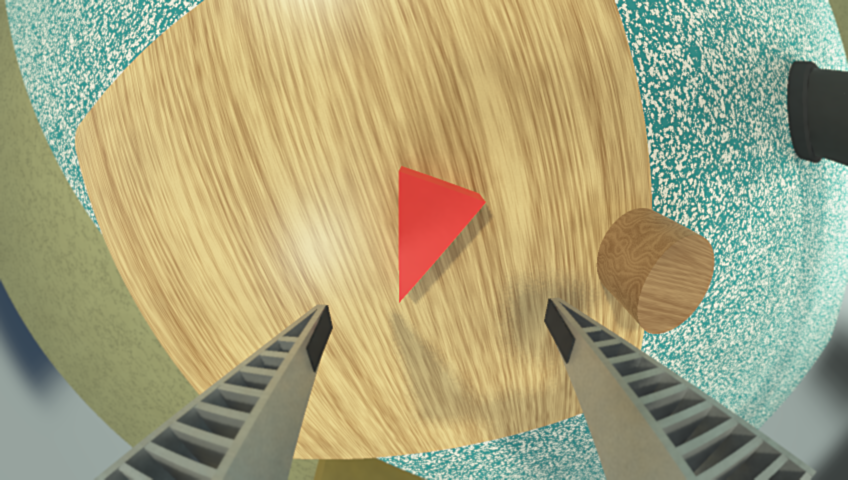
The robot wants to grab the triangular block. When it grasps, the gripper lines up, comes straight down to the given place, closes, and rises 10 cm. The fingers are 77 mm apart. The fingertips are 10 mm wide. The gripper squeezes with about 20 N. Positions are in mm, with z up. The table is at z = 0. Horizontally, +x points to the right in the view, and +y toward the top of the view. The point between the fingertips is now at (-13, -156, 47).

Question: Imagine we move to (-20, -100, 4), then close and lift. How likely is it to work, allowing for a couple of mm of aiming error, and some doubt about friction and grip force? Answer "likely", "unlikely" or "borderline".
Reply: unlikely

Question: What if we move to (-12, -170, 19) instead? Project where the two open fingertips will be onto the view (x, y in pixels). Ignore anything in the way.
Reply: (353, 305) and (522, 300)

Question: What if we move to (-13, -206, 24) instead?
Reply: (358, 370) and (510, 366)

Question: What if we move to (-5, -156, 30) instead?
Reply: (360, 293) and (550, 286)

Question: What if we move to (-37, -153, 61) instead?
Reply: (254, 329) and (490, 332)

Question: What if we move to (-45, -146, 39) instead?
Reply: (256, 277) and (456, 276)

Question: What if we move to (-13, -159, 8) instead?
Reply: (353, 273) and (517, 269)

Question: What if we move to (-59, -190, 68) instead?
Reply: (230, 403) and (418, 423)

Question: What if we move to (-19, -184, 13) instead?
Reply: (344, 323) and (501, 320)
